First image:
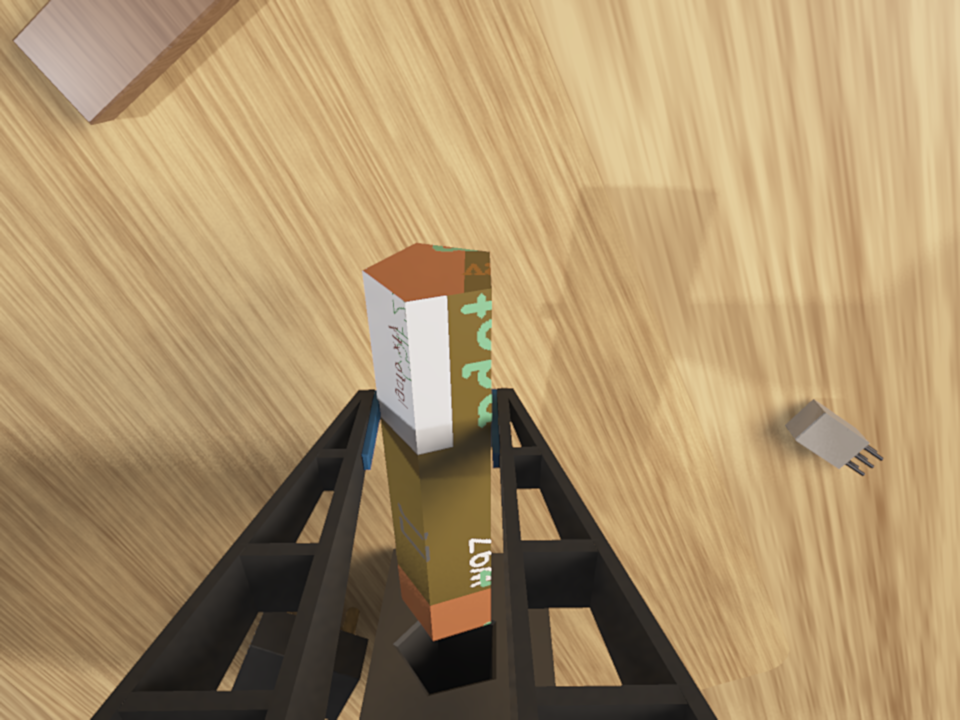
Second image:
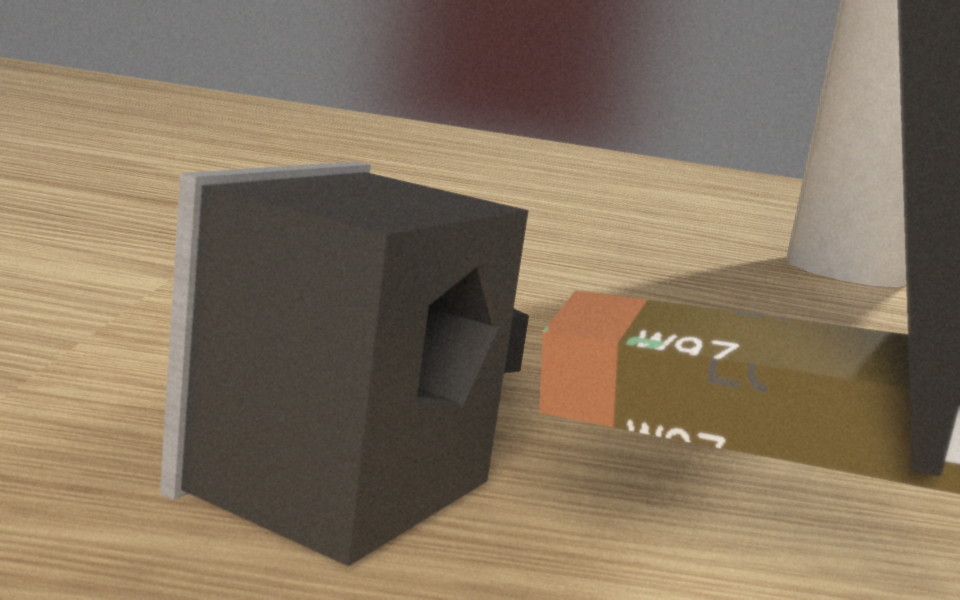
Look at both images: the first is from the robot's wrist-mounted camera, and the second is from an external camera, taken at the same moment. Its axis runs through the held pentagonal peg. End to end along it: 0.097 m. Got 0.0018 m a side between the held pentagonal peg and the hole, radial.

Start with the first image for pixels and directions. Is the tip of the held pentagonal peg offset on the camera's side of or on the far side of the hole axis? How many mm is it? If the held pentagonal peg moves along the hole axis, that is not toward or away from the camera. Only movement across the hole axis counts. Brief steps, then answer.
The first image: leading end at (450, 597), hole at (450, 646)
The second image: leading end at (564, 358), hole at (459, 341)
Let g be the gap along the axis, d the offset away from the first image's camera, and s the offset to the right in the first image
s ≈ -0.1 mm
In the first image it looks 12.0 mm out along the axis: 0.62 g + 0.78 d = 12.0
In the second image it looks 20.0 mm out along the axis: 0.88 g + 0.18 d - 0.43 s = 20.0
Solving: g = 23.3 mm, d = -3.2 mm
So: Camera's side, 3.2 mm
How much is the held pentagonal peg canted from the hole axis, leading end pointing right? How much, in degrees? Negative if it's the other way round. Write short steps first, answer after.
Leading end at (450, 597)
50 mm back along its center line: (443, 459)
If it were straight, that would be at (453, 443)
The difference has a component of 9.4 px left
At about 4.37 px/mm, that's 9.4 / 4.37 = 2.2 mm
Its back end leans asin(2.2 / 50) = 3° that way, so its leading end points right
So: 3
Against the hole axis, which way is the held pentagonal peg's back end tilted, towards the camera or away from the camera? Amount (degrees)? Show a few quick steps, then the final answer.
If it were straight, the held pentagonal peg would be seen about 42° from end-on
It's seen about 36° from end-on
Its back end leans 42 - 36 = 6° towards the camera, so its leading end points away from the camera
So: Towards, 6 deg
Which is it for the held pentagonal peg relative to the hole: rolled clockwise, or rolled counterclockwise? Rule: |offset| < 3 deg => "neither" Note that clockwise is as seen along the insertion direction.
neither
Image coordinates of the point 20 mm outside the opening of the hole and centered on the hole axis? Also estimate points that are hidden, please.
(450, 597)
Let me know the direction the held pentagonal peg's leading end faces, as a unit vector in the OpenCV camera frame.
[0.01, 0.83, 0.56]
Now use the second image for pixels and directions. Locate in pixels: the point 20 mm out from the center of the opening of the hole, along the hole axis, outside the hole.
(547, 368)
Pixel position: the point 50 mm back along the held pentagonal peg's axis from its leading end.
(839, 403)
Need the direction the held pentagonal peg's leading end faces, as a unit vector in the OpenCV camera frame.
[-0.88, -0.13, 0.46]
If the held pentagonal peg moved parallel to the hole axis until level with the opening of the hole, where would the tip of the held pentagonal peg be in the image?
(461, 326)
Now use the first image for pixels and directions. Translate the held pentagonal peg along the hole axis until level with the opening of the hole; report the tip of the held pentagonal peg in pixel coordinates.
(449, 655)
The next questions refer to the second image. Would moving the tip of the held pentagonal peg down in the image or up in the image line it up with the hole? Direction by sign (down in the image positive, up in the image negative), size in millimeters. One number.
2.8
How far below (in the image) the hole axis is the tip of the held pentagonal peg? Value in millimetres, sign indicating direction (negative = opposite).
-2.8
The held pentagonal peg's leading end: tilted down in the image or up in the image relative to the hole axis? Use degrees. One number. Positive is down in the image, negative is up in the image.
7
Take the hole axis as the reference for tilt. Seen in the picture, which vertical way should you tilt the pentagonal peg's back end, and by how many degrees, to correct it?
Down, 7°
